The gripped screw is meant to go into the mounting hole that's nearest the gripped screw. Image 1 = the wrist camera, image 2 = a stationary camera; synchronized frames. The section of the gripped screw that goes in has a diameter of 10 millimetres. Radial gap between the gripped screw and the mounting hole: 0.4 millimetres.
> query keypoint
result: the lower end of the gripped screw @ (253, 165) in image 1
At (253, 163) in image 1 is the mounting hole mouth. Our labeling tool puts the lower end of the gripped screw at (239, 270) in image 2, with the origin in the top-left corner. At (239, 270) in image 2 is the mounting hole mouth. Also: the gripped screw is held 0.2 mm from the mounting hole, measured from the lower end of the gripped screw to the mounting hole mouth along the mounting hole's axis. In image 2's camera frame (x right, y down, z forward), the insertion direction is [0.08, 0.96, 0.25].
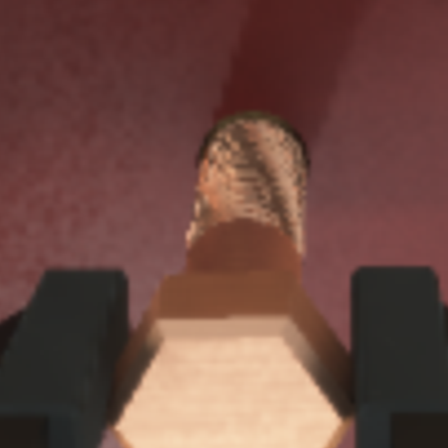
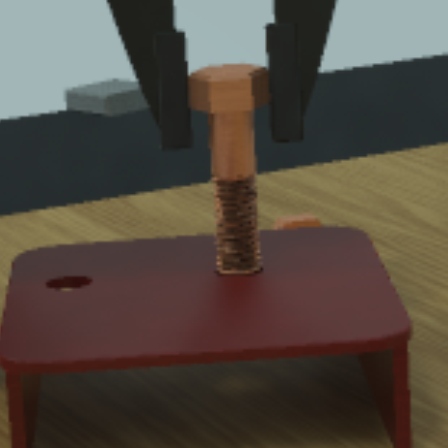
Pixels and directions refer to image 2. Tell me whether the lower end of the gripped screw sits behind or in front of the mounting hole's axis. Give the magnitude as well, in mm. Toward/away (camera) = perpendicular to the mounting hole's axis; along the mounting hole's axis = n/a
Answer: 0.1 mm in front
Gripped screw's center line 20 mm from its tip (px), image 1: (244, 260)
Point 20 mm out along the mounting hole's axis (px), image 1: (244, 258)
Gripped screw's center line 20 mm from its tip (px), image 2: (234, 182)
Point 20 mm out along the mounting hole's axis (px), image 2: (234, 182)
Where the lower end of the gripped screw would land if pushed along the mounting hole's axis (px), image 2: (239, 270)
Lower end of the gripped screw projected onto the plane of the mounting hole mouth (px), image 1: (254, 164)
